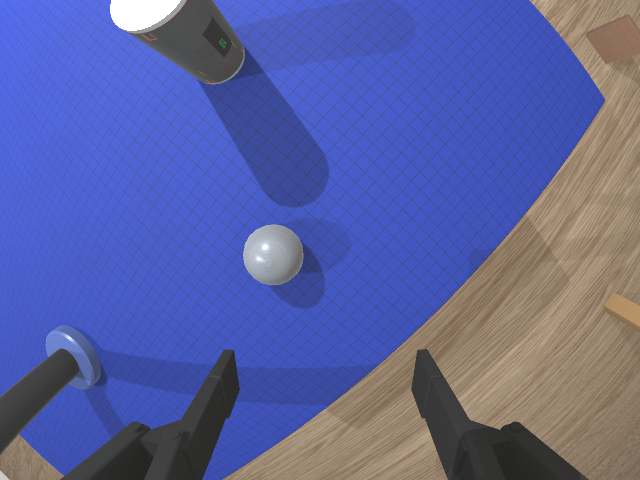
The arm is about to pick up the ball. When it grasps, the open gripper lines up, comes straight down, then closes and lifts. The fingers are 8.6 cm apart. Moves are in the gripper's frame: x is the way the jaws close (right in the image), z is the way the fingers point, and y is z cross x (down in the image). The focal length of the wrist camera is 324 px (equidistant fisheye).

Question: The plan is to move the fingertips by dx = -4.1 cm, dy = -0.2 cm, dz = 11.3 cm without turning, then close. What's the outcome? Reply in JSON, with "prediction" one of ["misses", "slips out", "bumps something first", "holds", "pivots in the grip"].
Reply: {"prediction": "slips out"}
